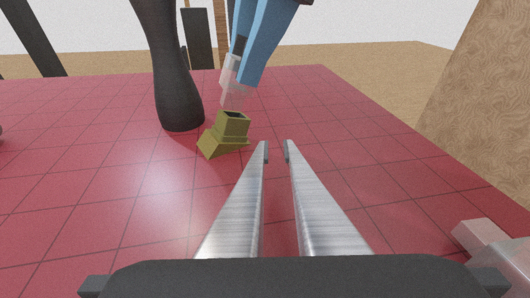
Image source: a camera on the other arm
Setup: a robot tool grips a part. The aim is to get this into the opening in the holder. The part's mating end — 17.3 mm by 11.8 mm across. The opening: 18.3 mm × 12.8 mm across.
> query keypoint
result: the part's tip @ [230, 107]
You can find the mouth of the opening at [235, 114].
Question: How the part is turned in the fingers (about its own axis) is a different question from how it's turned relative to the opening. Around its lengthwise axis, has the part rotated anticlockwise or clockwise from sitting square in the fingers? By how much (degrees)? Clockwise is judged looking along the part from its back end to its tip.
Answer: 0 deg

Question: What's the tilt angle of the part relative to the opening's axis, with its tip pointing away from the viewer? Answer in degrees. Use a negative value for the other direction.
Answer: 4

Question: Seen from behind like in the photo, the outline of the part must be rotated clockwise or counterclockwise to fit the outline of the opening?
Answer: counterclockwise

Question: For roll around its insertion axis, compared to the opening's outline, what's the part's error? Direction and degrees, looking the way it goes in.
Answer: Clockwise 13°

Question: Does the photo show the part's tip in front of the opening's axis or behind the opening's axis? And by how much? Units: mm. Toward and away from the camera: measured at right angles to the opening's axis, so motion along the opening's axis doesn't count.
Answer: Unclear from this view: somewhere between 14 mm in front and 1 mm in front. A closer look or another angle would help.

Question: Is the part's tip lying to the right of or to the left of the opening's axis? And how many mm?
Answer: 6 mm left

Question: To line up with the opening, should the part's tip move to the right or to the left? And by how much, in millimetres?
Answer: 6 mm right

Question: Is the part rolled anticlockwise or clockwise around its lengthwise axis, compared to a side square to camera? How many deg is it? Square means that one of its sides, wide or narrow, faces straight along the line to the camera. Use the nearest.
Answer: 19 deg anticlockwise

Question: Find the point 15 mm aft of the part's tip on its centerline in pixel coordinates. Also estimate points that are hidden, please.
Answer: [234, 91]

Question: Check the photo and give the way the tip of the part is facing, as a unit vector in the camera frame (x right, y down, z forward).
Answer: [-0.34, 0.83, 0.45]

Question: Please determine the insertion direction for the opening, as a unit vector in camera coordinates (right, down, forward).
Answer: [-0.32, 0.86, 0.40]

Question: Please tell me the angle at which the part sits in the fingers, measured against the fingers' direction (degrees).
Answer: 0

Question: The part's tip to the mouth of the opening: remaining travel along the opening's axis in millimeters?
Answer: 7 mm

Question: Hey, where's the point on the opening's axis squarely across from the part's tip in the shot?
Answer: [236, 107]

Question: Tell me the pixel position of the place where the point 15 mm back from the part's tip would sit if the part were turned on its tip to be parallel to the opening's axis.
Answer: [234, 90]

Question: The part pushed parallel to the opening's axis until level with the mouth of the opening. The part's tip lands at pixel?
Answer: [228, 114]
